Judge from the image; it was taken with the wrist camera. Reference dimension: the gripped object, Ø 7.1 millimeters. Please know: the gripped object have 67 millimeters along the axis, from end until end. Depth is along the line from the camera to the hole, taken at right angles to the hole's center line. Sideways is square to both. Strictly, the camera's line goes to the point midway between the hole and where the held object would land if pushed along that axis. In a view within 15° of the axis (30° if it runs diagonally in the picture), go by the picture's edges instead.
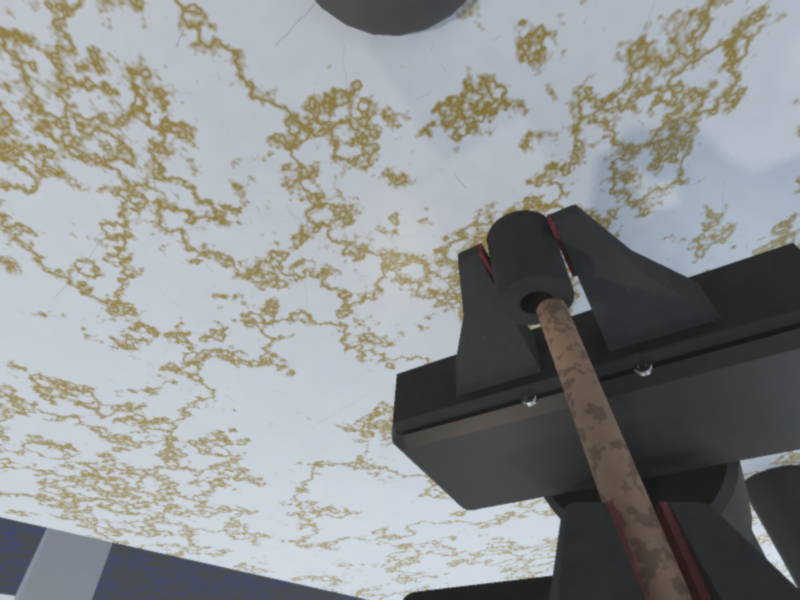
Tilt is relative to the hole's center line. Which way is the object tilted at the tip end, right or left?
Left
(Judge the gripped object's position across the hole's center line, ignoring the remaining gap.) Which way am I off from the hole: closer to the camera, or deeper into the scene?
Deeper into the scene.
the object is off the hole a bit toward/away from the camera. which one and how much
away, 3 mm
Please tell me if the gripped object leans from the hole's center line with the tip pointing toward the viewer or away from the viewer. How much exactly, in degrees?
Away, 8°
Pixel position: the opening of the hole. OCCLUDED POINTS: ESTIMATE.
[536, 302]
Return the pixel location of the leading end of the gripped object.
[551, 309]
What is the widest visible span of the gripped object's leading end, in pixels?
30 px
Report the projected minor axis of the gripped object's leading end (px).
21 px
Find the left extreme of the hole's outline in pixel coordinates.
[519, 306]
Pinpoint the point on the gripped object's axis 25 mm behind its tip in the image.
[582, 389]
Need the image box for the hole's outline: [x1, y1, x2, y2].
[519, 291, 553, 313]
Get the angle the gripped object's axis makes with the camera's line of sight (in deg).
43°
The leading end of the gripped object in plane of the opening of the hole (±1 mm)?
Yes
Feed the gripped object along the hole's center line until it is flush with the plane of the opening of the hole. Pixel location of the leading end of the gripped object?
[550, 307]
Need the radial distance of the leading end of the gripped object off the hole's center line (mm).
4 mm
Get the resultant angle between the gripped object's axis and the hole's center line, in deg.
8°
